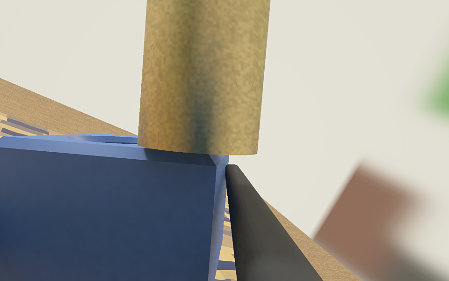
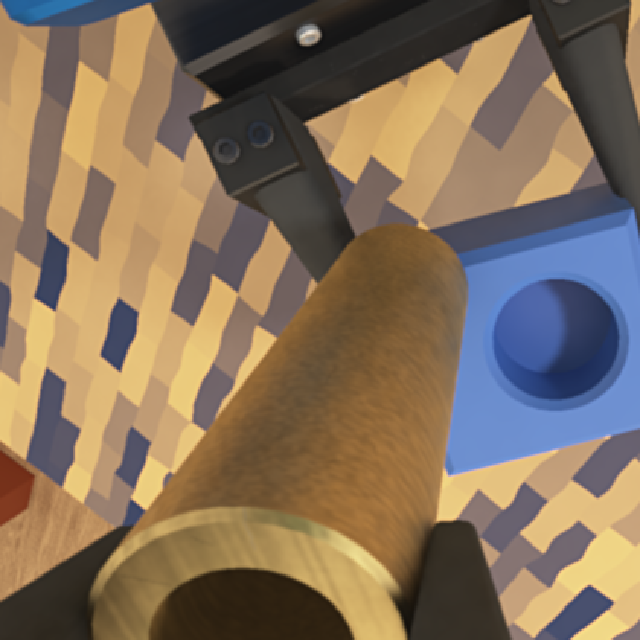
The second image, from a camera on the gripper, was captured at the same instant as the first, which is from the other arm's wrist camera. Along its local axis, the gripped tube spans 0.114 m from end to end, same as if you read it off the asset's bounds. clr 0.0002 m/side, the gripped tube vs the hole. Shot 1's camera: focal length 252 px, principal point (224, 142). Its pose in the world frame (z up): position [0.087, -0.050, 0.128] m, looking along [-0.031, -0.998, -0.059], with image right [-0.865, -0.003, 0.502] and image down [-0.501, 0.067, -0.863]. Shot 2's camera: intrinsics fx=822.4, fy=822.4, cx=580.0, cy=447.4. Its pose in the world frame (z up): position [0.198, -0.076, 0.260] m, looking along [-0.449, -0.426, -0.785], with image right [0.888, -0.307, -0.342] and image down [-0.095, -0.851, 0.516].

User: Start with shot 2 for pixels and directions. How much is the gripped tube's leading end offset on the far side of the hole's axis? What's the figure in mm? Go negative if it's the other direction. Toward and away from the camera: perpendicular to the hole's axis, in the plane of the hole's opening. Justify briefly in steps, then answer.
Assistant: Shot 2: tip at (402, 290), hole at (556, 344)
Shot 1: tip at (198, 148), hole at (123, 139)
Let g be the gap along the axis, d the offset away from shot 2's camera, and s the offset to the right in shot 2
s ≈ -33.9 mm
In shot 2 it looks -16.5 mm out along the axis: 0.32 g + 0.91 d + 0.27 s = -16.5
In shot 1 it looks -1.1 mm out along the axis: 1.0 g + 0.05 d + 0.05 s = -1.1
Solving: g = 1.0 mm, d = -8.4 mm
Answer: -8.4

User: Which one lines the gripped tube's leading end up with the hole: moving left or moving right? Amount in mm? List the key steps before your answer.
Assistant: Tip at (402, 290), hole at (556, 344)
Gap along the axis ≈ 1.0 mm
Pushed straight in, it lands at (402, 289)
Its miss has a component of 158.3 px left
Scale that way ≈ 4.67 px/mm
Offset = 158.3 / 4.67 = 33.9 mm
Answer: Right, 33.9 mm
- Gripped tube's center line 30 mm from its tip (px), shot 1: (208, 20)
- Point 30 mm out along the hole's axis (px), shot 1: (129, 46)
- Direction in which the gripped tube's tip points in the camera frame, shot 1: [-0.08, 1.00, 0.04]
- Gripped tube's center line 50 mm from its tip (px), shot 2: (366, 378)
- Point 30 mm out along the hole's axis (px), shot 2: (565, 395)
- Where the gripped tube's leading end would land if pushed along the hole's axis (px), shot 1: (198, 152)

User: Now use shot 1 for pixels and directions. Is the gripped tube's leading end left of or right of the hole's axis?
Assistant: Right

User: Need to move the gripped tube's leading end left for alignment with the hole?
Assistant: Yes
